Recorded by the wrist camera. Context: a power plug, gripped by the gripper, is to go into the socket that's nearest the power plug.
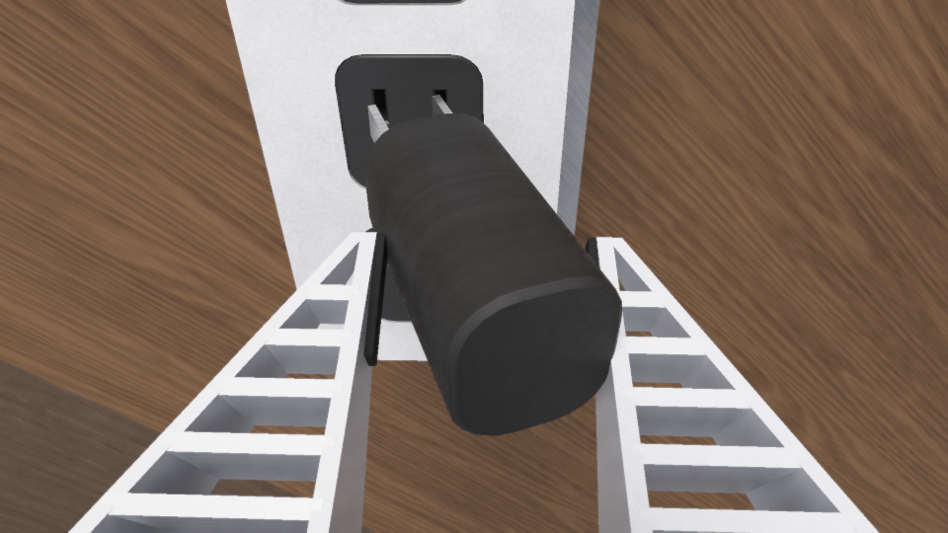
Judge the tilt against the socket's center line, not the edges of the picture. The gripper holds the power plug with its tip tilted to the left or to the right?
The tip is tilted to the left.
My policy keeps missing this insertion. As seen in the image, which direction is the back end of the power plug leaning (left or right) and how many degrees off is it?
Right, 20 degrees
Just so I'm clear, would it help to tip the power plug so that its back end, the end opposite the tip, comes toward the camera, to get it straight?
No
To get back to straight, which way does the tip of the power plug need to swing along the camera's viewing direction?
Toward the camera
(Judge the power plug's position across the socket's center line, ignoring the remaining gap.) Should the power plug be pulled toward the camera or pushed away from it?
pushed
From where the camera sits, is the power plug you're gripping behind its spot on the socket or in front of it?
In front
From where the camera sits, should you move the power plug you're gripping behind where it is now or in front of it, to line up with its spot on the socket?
Behind
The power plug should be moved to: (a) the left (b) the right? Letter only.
b
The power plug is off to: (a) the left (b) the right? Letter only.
a
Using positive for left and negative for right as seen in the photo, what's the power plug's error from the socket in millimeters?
+0.9 mm
